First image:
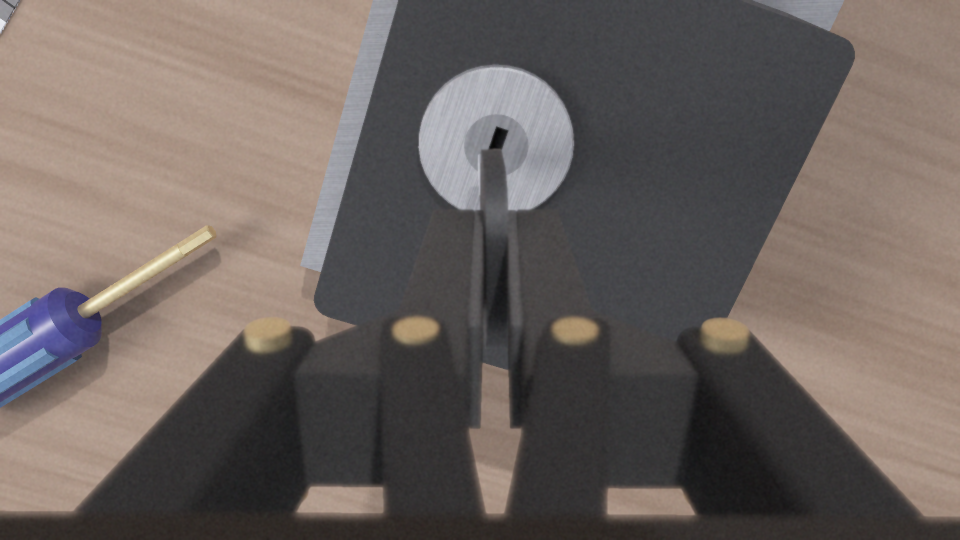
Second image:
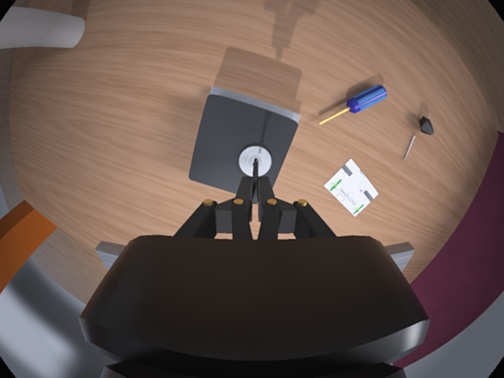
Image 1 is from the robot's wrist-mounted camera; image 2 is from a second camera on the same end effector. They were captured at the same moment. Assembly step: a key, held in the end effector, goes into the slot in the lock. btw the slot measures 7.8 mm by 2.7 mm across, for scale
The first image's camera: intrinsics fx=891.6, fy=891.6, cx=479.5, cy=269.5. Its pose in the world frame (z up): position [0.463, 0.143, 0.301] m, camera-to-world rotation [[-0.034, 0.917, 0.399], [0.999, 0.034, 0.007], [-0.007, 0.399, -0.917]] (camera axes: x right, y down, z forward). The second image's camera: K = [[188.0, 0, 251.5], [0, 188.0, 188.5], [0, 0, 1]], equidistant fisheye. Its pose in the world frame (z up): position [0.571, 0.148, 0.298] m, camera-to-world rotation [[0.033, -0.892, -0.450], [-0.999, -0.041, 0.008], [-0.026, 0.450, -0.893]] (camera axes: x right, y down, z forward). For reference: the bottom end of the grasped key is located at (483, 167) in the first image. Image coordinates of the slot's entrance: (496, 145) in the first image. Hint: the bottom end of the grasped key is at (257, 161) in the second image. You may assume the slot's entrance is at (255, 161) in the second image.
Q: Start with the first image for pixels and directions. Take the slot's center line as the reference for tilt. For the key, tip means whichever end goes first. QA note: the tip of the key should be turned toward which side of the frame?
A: Right
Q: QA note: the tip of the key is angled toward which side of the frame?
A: Left
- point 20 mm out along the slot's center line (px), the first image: (497, 175)
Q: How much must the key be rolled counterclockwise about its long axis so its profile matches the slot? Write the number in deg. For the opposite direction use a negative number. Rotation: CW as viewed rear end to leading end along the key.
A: -19
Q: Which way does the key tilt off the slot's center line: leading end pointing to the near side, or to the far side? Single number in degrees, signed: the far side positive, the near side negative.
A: 2
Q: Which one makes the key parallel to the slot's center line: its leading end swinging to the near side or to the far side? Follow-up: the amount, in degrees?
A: near side, 2°
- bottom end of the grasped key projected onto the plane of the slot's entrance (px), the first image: (483, 159)
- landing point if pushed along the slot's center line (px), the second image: (257, 159)
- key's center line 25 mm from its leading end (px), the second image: (256, 171)
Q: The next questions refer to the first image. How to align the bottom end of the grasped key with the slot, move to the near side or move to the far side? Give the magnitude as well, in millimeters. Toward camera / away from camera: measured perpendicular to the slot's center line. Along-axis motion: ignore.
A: near side, 3 mm
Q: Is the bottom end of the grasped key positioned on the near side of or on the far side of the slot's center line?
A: far side
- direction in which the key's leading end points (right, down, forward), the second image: [0.06, -0.47, 0.88]
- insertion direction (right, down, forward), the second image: [0.03, -0.45, 0.89]
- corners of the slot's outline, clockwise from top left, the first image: (496, 126), (508, 130), (496, 165), (483, 161)
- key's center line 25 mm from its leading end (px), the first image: (487, 206)
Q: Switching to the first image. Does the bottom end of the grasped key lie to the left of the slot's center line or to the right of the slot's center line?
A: left
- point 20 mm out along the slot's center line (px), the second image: (254, 169)
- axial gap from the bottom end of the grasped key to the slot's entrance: 6 mm
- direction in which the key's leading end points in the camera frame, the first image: [-0.03, -0.37, 0.93]
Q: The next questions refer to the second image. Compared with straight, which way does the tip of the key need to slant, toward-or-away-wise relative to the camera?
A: Away from the camera
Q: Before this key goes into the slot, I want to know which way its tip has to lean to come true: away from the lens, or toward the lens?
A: Away from the lens
